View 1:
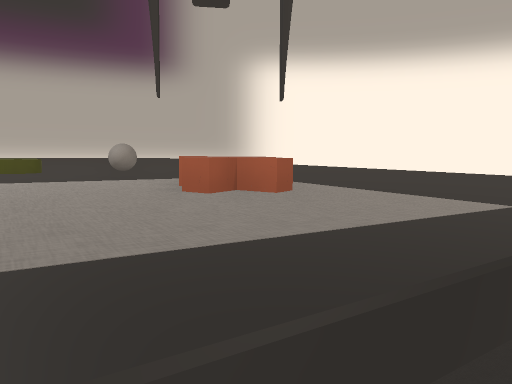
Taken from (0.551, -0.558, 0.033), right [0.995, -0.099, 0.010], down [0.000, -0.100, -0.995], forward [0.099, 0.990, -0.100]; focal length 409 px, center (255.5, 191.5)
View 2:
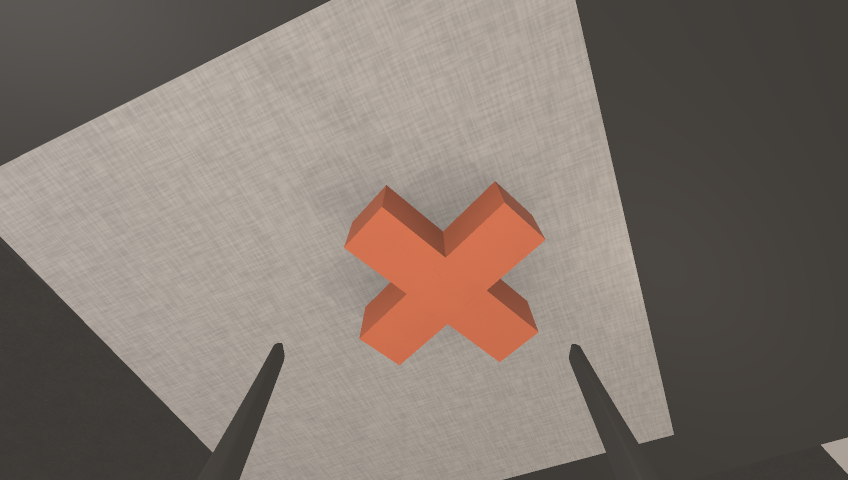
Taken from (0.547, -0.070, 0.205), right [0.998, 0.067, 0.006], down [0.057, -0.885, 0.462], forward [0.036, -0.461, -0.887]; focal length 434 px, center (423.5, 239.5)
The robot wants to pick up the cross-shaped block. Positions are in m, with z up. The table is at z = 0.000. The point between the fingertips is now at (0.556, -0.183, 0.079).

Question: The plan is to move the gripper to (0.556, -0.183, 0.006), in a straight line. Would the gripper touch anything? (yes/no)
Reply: no

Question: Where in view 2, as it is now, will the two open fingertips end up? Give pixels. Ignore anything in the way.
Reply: (322, 254) and (527, 255)
